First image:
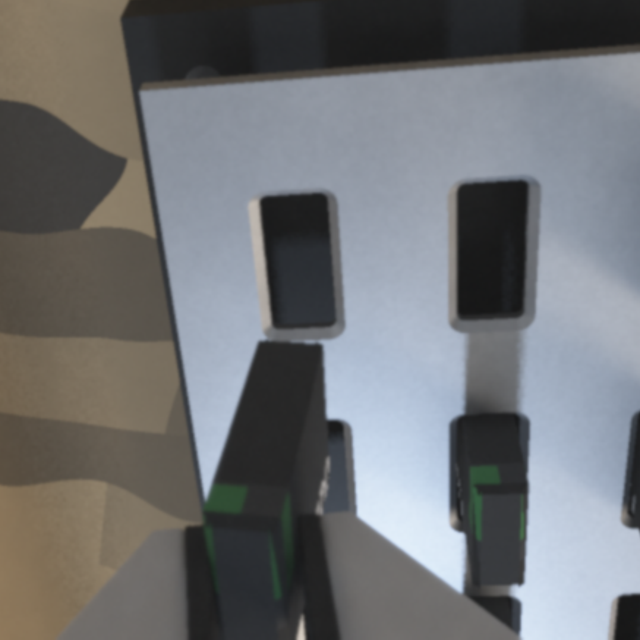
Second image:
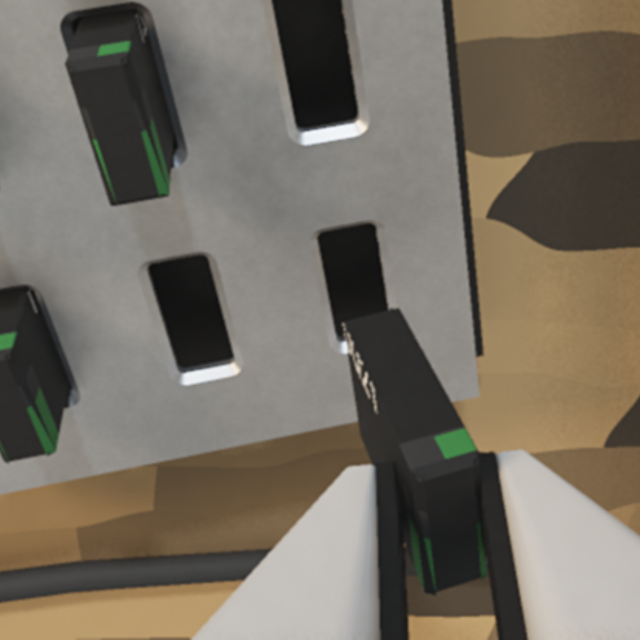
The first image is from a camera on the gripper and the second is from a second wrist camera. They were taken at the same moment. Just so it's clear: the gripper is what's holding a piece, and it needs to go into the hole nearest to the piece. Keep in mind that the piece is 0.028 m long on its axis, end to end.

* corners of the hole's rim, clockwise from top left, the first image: (257, 200), (327, 195), (337, 332), (271, 335)
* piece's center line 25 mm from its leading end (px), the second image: (444, 510)
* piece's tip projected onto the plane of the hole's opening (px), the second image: (353, 270)
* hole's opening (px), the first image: (298, 268)
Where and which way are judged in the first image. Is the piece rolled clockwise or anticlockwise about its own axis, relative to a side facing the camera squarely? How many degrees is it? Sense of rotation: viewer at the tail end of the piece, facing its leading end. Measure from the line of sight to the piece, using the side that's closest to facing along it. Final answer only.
anticlockwise, 14 deg
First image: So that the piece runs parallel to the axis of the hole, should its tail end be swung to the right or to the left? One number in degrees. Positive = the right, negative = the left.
8
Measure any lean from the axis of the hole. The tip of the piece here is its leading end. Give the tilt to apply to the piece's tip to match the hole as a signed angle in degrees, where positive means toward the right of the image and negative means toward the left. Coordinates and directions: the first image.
-8°
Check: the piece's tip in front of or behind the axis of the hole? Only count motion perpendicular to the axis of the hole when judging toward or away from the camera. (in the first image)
behind
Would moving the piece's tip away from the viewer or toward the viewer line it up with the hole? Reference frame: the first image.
toward
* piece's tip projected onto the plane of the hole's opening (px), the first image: (300, 291)
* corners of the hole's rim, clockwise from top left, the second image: (316, 236), (377, 225), (393, 337), (338, 348)
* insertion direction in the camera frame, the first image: [0.08, -0.53, 0.84]
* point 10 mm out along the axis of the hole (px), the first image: (296, 311)
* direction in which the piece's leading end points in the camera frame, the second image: [-0.30, -0.49, 0.82]
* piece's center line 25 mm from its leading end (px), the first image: (253, 573)
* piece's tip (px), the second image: (377, 369)
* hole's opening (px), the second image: (356, 289)
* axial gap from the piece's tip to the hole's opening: 23.7 mm
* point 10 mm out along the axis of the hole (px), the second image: (366, 328)
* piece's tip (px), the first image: (296, 405)
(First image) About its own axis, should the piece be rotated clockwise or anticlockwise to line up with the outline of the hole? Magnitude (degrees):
anticlockwise, 1 deg
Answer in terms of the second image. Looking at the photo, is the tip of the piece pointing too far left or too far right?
It's pointing too far left.
